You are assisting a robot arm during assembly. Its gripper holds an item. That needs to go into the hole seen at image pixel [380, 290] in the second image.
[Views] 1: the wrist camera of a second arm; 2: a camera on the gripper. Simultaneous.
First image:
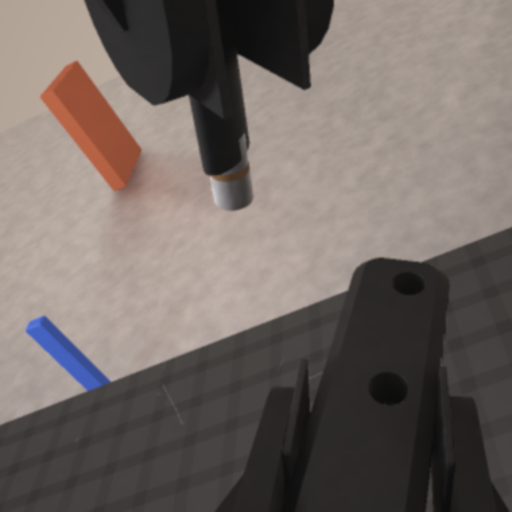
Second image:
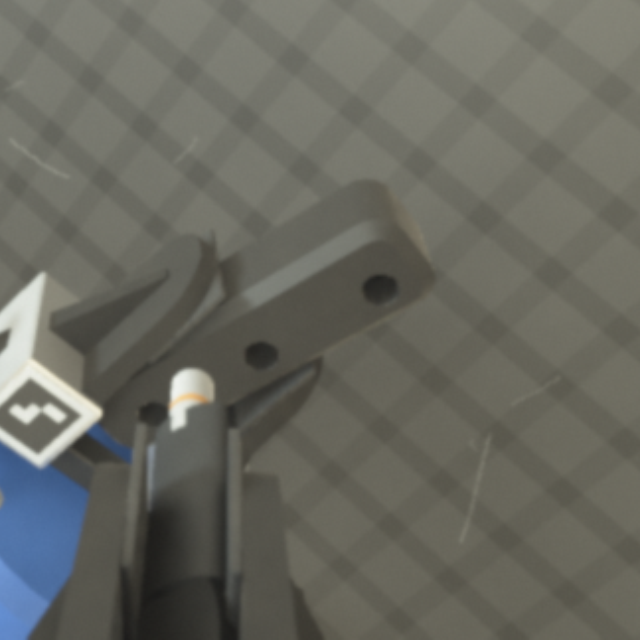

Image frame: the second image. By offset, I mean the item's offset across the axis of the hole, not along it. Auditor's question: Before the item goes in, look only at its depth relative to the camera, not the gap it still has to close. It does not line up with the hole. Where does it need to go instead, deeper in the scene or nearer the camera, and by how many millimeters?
Deeper in the scene, 9.4 mm
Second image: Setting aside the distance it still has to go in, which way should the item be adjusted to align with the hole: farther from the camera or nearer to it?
Farther
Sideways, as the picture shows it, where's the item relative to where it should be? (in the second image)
Too far left
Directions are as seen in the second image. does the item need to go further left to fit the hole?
no
